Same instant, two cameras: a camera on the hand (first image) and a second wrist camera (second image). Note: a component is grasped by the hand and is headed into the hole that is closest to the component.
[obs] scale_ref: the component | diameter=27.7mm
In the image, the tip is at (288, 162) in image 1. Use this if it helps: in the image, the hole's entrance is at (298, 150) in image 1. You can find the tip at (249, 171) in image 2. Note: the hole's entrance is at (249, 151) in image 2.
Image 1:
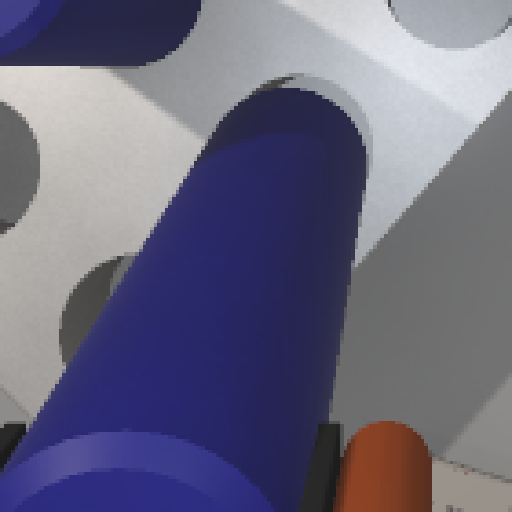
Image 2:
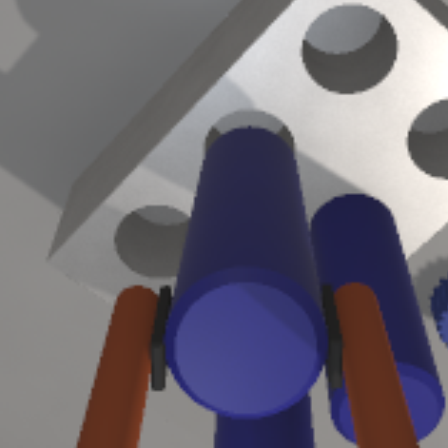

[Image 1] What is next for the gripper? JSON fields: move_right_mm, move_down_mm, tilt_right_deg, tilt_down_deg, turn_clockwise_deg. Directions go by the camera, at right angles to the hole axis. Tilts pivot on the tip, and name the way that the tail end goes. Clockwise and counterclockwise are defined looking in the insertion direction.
{"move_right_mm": 0.0, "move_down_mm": -1.2, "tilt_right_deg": -1, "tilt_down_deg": -14, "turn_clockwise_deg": 0}
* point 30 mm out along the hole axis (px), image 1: (276, 162)
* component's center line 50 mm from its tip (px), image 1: (244, 282)
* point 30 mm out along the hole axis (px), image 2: (250, 201)
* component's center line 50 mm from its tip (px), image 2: (248, 227)
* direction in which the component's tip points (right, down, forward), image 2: [-0.01, -0.20, 0.98]
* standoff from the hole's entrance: 15.1 mm
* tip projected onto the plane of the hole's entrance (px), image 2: (249, 147)
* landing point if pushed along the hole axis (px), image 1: (298, 156)
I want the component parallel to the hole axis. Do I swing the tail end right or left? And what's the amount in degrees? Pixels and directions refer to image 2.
right, 0.5°
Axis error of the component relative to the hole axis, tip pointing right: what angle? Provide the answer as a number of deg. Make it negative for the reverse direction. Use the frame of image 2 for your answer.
0.5
